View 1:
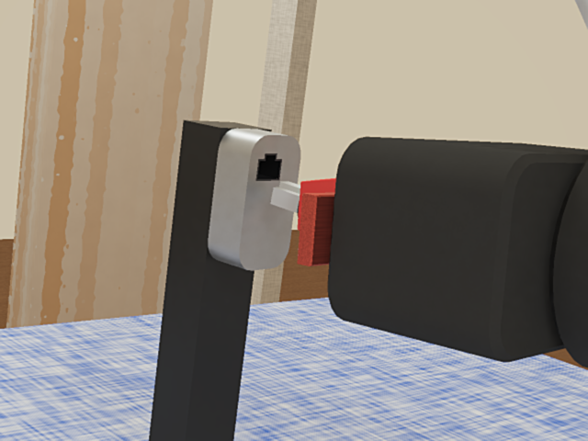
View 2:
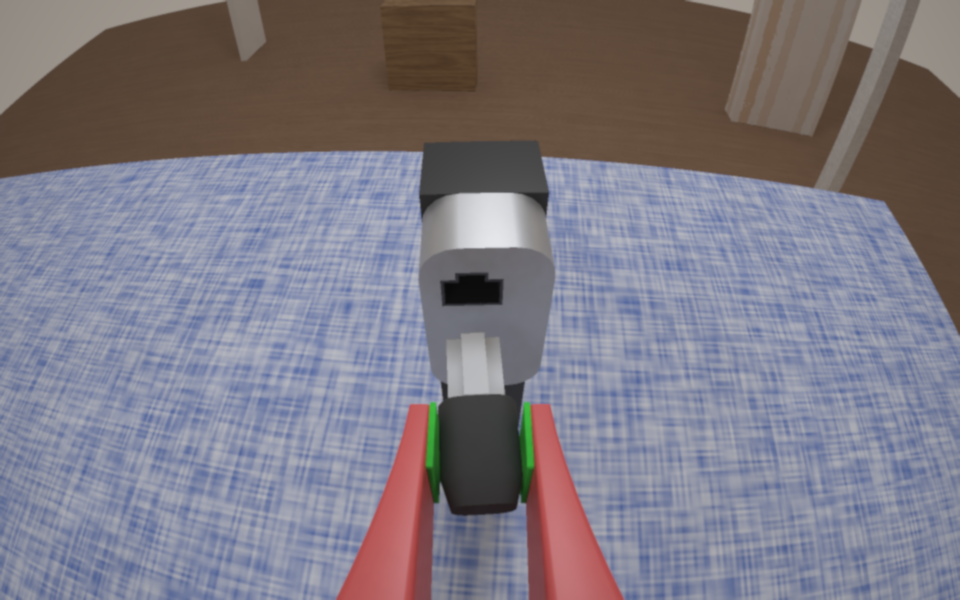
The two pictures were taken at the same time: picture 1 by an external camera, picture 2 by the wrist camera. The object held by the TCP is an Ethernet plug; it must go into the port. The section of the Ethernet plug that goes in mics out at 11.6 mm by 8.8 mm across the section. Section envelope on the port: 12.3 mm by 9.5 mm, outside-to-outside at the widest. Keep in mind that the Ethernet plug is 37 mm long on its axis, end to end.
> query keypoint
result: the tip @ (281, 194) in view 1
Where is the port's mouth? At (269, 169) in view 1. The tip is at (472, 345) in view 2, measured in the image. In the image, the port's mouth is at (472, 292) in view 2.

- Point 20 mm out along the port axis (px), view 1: (307, 178)
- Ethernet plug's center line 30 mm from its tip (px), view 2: (481, 474)
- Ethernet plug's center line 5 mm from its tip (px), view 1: (290, 198)

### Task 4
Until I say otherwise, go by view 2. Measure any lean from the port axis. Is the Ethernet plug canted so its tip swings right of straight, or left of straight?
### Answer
Left

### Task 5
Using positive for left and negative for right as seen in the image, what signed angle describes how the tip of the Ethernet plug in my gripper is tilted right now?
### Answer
2°
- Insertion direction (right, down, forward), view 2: [-0.03, -0.77, 0.64]
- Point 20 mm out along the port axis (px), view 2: (474, 369)
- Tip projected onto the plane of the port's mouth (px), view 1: (266, 191)

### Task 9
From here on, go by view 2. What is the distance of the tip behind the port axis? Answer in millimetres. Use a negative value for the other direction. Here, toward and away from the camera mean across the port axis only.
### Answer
+9

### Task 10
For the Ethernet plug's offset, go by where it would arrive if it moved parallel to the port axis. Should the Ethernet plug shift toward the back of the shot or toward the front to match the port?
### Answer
Toward the front
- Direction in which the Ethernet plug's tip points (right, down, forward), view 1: [-0.75, -0.27, 0.60]
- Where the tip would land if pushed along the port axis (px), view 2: (471, 316)
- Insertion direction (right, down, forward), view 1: [-0.74, -0.20, 0.64]

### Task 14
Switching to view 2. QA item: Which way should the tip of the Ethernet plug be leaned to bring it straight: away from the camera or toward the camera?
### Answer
The tip should be leaned 4° away from the camera.

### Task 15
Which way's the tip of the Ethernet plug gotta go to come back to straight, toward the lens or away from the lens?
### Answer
Away

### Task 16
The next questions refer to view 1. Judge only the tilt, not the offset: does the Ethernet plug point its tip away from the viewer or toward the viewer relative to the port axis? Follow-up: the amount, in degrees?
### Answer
Toward, 3°

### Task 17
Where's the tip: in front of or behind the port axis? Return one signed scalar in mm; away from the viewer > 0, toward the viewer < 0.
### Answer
+1

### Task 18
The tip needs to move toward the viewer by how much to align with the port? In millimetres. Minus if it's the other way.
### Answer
+1
